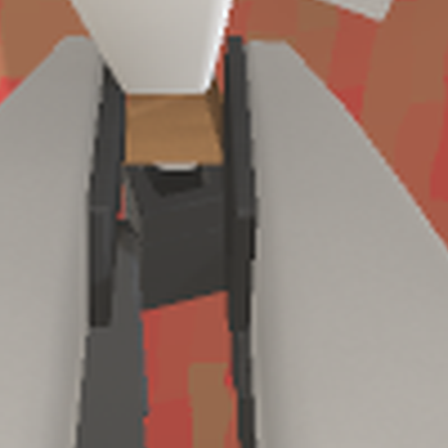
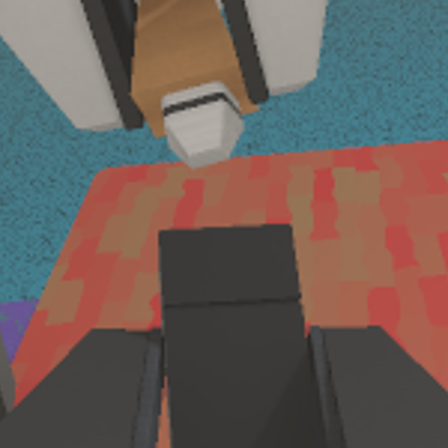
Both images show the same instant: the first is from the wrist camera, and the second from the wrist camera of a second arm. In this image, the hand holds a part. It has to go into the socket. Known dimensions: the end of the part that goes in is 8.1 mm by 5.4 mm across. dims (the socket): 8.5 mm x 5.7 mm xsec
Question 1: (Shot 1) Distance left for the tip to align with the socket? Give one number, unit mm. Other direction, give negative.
0.0

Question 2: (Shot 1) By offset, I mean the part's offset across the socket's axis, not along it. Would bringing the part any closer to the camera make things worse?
Yes

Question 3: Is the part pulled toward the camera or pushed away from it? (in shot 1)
pulled

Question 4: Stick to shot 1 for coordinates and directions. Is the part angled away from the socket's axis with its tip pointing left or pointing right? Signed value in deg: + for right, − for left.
+4

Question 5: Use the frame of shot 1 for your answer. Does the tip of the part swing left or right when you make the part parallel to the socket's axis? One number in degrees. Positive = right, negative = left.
-4

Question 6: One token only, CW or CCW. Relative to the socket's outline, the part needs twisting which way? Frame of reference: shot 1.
CCW
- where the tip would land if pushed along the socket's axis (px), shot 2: [213, 233]
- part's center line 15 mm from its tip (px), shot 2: [186, 43]
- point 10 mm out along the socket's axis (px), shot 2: [214, 162]
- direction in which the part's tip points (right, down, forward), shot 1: [0.06, 0.58, 0.81]
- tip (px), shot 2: [206, 157]
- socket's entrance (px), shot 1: [177, 173]
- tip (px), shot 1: [178, 160]
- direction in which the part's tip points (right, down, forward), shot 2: [0.18, 0.82, -0.55]
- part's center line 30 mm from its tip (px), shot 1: [160, 14]
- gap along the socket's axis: 8.7 mm
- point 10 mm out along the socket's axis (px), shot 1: [179, 132]
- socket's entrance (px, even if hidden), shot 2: [222, 248]
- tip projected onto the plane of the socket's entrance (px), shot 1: [177, 195]

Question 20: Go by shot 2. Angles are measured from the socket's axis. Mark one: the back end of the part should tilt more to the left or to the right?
right

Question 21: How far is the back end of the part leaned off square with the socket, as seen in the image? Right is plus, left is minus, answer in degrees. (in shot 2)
-4°

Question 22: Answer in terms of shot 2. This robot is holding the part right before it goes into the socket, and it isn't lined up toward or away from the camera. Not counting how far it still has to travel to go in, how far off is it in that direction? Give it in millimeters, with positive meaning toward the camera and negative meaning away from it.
+3.3 mm

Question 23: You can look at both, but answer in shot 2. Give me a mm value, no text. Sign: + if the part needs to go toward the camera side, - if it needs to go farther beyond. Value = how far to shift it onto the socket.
-3.3
